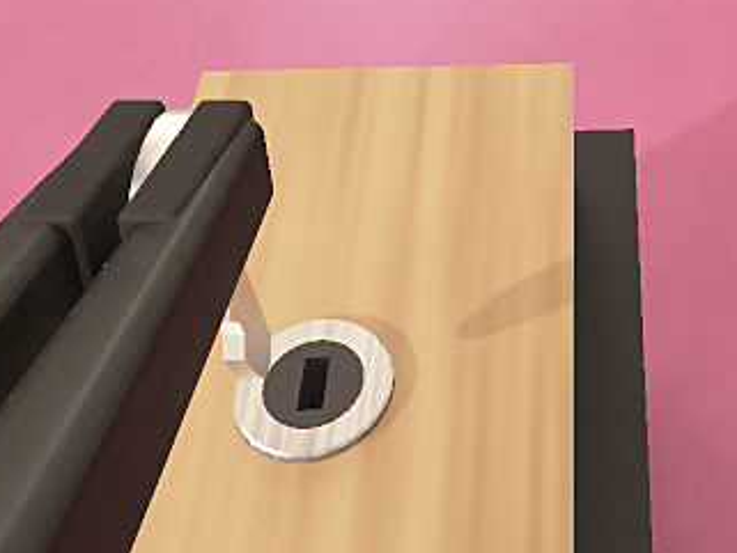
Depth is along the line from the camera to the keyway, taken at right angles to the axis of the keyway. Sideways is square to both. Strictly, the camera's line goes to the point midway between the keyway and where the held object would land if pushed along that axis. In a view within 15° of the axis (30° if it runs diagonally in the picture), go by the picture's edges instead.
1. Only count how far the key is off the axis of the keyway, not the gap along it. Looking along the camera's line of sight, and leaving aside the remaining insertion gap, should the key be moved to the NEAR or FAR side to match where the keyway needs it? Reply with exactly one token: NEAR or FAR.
FAR
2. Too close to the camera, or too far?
Too close.
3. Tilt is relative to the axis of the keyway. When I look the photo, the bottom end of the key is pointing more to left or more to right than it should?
right
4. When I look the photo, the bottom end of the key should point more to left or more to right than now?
left
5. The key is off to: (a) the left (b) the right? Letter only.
a
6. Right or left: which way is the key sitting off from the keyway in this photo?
left
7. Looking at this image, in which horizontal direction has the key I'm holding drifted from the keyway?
To the left.
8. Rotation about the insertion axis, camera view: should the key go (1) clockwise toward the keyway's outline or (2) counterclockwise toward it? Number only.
2
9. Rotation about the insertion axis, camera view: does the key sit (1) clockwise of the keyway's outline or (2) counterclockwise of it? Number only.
1
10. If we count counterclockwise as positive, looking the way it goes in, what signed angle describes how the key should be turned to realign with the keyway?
6°
